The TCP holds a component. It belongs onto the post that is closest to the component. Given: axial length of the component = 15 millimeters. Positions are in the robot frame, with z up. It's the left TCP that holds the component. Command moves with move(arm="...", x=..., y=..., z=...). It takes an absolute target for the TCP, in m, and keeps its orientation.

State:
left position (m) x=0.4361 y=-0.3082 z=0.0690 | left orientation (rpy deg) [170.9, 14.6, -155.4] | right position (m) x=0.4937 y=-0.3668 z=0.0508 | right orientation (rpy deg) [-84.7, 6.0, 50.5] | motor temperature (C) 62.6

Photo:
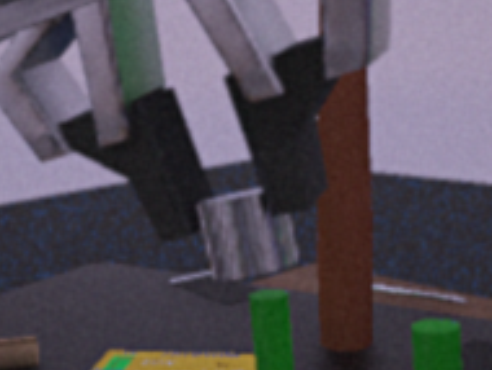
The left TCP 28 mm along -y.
move(arm="left", x=0.4361, y=-0.3362, z=0.0690)
